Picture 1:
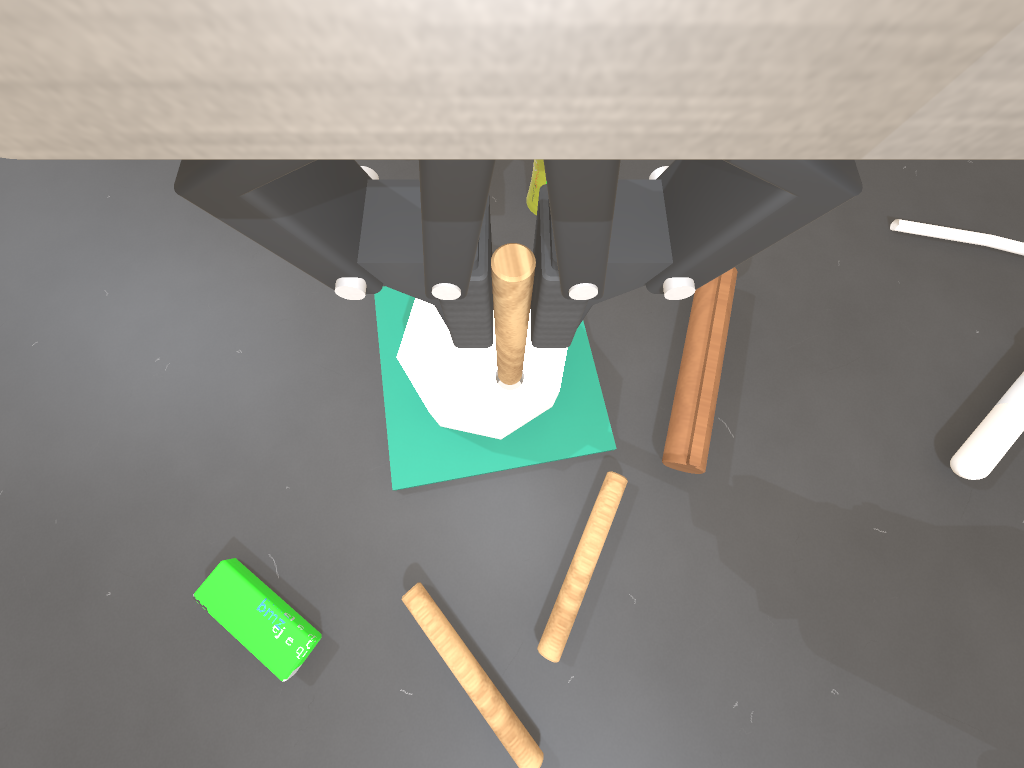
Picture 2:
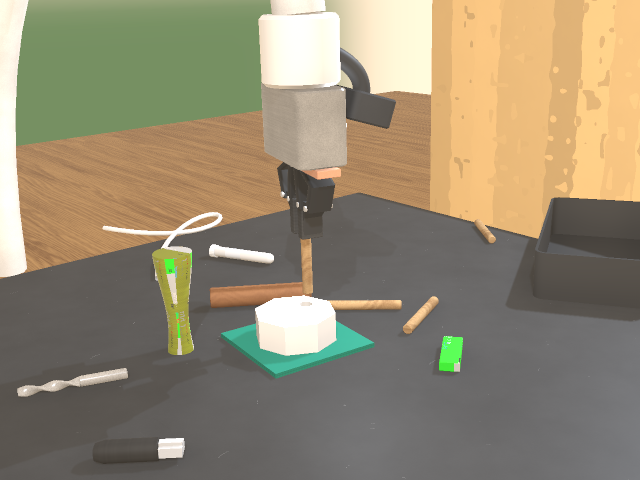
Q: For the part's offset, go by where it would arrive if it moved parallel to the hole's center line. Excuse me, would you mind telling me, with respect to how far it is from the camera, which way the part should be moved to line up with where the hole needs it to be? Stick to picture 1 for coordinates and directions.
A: Farther from the camera
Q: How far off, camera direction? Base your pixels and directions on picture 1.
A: 2.1 mm too close to the camera.
